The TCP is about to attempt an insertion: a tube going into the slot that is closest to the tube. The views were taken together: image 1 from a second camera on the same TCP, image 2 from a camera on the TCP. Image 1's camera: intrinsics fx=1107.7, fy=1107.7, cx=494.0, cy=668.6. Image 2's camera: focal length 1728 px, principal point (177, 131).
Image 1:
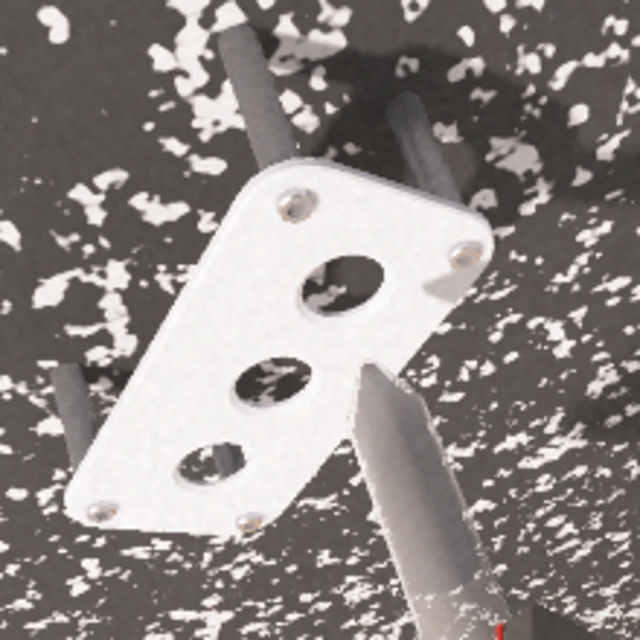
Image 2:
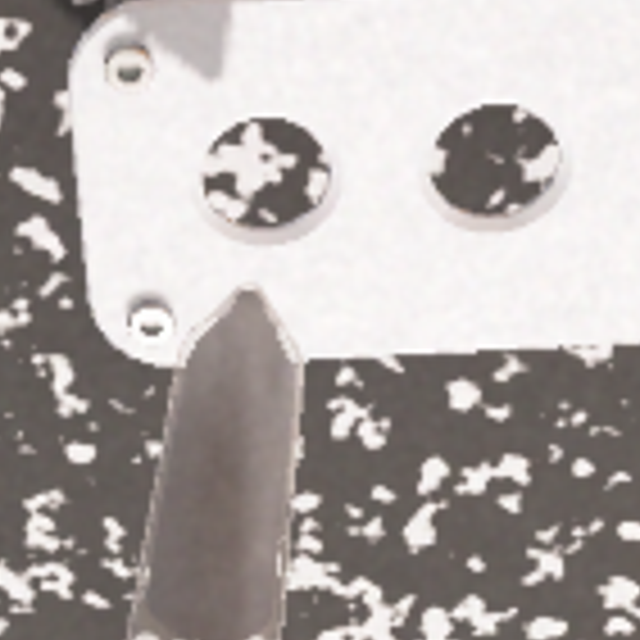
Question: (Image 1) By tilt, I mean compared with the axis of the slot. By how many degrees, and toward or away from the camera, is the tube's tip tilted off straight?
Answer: 9 degrees, away from the camera.
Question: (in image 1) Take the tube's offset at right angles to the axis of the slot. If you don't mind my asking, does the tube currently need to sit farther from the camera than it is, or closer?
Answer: farther
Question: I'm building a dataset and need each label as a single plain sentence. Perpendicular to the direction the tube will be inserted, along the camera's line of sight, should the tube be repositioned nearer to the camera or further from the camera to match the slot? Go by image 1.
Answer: It should be repositioned further from the camera.
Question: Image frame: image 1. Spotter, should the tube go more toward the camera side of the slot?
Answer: No
